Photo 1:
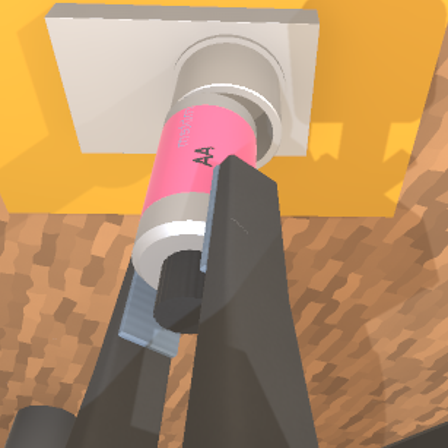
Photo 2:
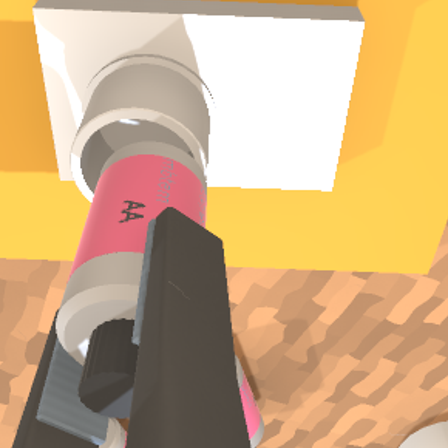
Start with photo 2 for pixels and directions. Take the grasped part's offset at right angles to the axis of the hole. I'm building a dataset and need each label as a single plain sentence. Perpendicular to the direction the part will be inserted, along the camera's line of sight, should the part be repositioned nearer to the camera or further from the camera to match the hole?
It should be repositioned nearer to the camera.

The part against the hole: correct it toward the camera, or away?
toward the camera

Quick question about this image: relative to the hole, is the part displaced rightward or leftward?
It's displaced rightward.
